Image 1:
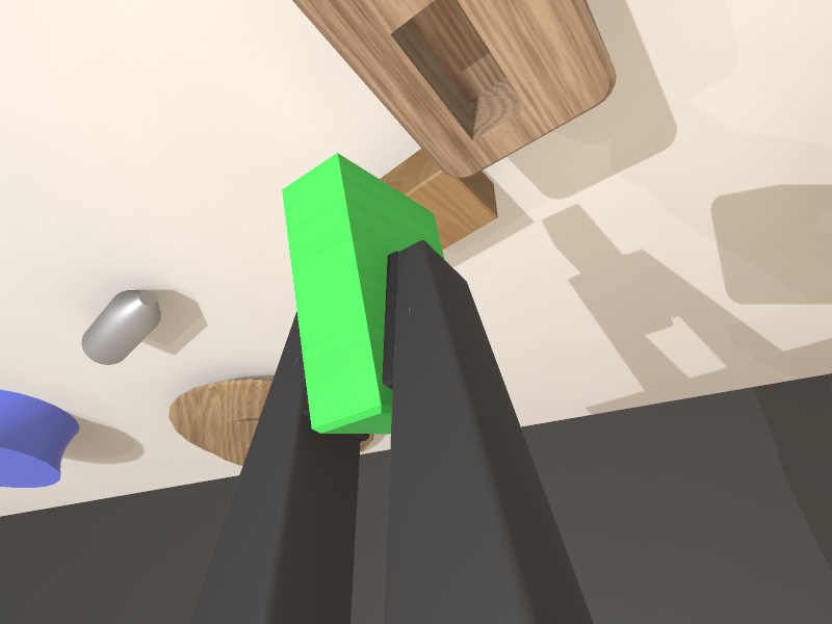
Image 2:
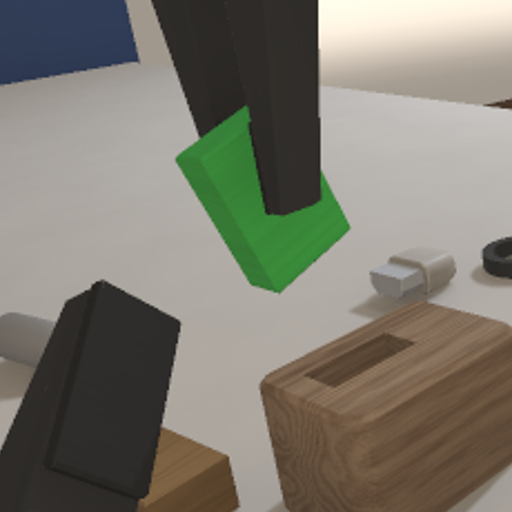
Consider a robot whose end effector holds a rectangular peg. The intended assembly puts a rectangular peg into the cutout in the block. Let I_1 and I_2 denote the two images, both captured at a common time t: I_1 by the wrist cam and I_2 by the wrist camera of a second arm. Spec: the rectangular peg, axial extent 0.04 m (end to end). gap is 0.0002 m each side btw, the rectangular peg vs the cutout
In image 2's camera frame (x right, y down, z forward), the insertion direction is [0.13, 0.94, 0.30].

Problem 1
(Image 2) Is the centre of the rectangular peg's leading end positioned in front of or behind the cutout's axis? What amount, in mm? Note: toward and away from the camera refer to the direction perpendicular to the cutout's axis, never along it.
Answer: Behind, 18.1 mm
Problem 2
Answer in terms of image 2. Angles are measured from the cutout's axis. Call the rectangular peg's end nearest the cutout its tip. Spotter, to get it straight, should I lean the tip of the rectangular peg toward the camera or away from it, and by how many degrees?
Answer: Toward the camera, 11°
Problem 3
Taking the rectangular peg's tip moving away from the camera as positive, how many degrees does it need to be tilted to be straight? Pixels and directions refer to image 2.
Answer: -11°
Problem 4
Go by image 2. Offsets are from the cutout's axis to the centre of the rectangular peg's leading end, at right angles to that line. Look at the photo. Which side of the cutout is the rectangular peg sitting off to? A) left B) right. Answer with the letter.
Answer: A
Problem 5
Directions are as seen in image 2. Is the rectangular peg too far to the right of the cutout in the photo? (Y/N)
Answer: N
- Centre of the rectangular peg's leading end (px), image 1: [363, 198]
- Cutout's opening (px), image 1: [462, 73]
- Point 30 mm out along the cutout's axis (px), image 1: [472, 179]
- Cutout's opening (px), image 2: [360, 358]
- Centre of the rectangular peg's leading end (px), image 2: [302, 258]
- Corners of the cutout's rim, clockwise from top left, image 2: [302, 375], [384, 332], [417, 342], [334, 388]
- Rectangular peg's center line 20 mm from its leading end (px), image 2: [268, 196]
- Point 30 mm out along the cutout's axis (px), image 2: [341, 245]
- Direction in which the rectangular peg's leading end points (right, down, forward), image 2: [0.36, 0.79, 0.49]
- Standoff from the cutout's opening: 22.7 mm
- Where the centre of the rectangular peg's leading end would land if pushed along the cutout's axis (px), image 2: [317, 337]
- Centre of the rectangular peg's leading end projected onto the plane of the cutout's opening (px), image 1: [370, 122]
